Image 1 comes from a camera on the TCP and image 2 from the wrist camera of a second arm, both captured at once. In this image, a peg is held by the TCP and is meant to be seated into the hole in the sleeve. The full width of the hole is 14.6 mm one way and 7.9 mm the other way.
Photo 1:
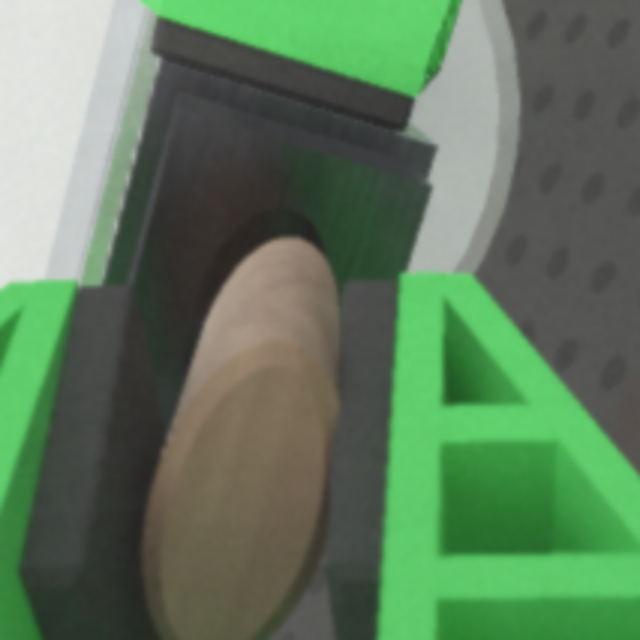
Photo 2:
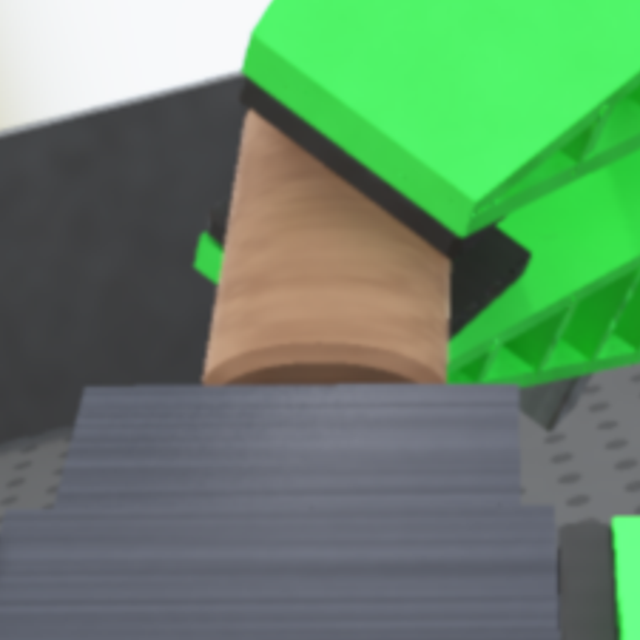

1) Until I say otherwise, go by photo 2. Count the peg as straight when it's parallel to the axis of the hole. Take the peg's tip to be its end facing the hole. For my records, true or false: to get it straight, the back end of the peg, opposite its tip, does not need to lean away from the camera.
False
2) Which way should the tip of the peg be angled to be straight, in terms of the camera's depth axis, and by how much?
Toward the camera, 5°
